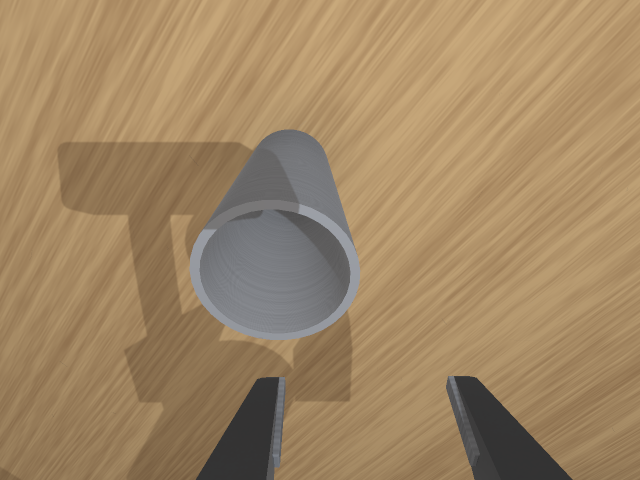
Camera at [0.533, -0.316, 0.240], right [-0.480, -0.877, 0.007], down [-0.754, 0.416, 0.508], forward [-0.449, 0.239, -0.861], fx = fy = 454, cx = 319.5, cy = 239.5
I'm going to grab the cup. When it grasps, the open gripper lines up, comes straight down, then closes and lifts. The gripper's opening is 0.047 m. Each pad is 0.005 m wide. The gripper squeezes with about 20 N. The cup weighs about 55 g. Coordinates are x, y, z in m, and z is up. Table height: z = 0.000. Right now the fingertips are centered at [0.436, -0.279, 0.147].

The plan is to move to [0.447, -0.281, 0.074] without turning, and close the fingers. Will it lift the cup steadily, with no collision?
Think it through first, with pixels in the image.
Open fingertips: [288, 228] and [400, 227]
Their height above the table: 0.074 m
Way in: clear.
The fingers overlap it by 0.033 m from their tips.
Width at the pads: 0.005 m
Once gripped, the pads press on it about 5° from head-on.
Weight: about 55 g
Center of mass: [284, 208], 0.027 m horizontally from the middle of where it's gripped
The pads can hold that.
Answer: Yes
